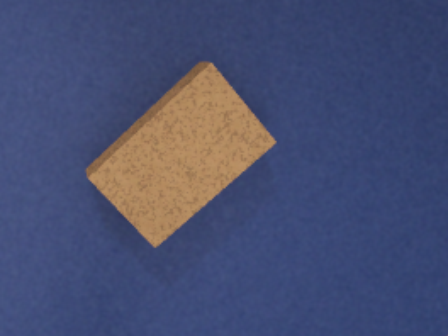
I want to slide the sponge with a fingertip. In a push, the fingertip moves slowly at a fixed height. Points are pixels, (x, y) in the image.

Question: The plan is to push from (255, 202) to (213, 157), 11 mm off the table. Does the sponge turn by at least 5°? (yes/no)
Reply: yes
